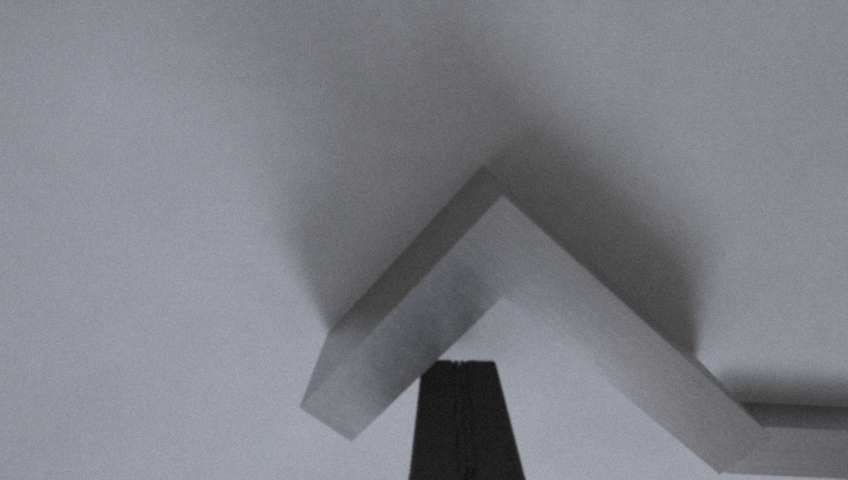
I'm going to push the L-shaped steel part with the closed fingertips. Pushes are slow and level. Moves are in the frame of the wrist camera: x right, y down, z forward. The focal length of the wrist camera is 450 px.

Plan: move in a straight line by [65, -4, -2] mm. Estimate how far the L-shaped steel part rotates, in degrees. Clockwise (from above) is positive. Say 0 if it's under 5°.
-22

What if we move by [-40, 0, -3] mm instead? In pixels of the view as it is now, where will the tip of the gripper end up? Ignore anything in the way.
[297, 391]
